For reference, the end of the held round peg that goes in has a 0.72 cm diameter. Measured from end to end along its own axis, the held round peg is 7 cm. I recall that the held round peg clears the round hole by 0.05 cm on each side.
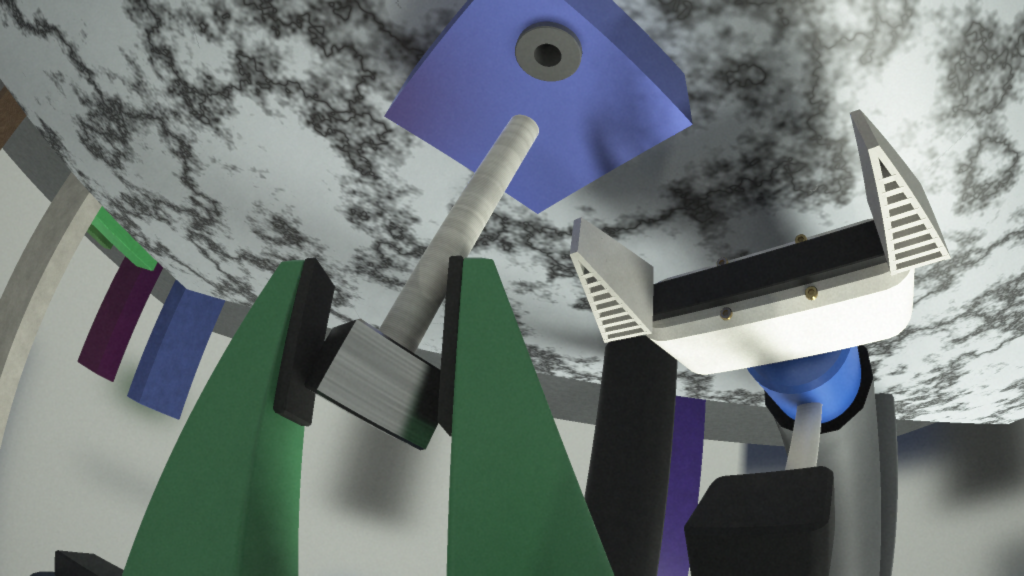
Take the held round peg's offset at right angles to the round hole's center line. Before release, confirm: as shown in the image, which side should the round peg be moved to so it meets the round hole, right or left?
Right
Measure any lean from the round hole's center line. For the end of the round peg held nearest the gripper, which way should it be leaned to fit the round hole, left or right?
right
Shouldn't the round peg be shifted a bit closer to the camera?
No
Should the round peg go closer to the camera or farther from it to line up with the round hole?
Farther
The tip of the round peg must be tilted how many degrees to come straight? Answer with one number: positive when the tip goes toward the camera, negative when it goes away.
-3°
